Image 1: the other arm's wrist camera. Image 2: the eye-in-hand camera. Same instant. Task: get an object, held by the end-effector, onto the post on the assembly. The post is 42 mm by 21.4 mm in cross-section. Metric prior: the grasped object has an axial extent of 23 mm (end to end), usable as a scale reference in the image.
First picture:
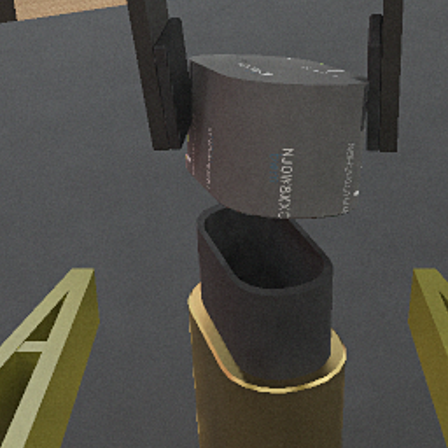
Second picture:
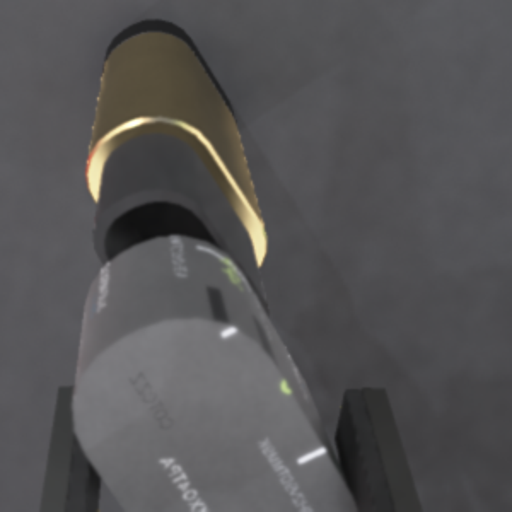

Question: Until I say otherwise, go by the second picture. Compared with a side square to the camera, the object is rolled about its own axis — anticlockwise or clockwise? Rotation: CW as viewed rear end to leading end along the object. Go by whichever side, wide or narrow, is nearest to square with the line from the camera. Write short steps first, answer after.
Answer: Across its leading end, its midline runs from (129, 398) to (273, 326)
Square to the camera, that would run from (120, 376) to (281, 349)
So it's rolled about 19° anticlockwise
Final answer: Anticlockwise
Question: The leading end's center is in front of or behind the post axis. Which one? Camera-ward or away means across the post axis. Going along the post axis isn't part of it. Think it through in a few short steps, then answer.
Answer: The second picture: leading end at (200, 363), post at (183, 280)
The first picture: leading end at (266, 184), post at (261, 242)
Let g be the gap along the axis, d the offset away from the second picture's camera, and s the offset to the right in the second picture
s ≈ 1.8 mm
In the second picture it looks 13.1 mm out along the axis: 0.66 g + 0.75 d - 0.01 s = 13.1
In the first picture it looks 11.6 mm out along the axis: 0.87 g - 0.49 d - 0.05 s = 11.6
Solving: g = 15.6 mm, d = 3.8 mm
Final answer: Behind
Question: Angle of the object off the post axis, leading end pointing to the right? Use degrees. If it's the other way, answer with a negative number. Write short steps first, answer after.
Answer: Leading end at (200, 363)
20 mm back along its center line: (217, 458)
If it were straight, that would be at (211, 481)
The difference has a component of 7.6 px to the right
At about 7.48 px/mm, that's 7.6 / 7.48 = 1.0 mm
Its rear end leans asin(1.0 / 20) = 3° that way, so its leading end points to the left
Final answer: -3
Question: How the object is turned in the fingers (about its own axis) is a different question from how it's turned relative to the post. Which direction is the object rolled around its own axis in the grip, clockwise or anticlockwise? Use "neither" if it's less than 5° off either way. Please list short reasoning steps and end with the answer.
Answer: Across its leading end, its midline runs from (129, 398) to (273, 326)
Square in the fingers, that would run from (119, 366) to (282, 359)
So it's rolled about 27° anticlockwise
Final answer: Anticlockwise
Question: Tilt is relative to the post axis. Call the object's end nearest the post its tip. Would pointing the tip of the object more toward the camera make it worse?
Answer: No
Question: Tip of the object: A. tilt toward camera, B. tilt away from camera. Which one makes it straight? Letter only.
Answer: A
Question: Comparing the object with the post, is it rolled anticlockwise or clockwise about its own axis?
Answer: Clockwise
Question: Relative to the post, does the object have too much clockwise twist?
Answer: Yes.
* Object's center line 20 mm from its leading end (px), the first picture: (272, 83)
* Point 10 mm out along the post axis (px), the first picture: (260, 200)
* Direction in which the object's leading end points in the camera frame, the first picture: [-0.05, 0.95, 0.32]
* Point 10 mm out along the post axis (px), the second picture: (186, 321)
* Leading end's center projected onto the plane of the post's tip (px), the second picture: (194, 296)
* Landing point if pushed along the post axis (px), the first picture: (267, 251)
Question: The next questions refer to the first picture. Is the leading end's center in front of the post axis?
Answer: Yes
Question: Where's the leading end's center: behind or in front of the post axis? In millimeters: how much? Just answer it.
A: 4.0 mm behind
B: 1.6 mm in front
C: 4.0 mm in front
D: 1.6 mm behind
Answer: C
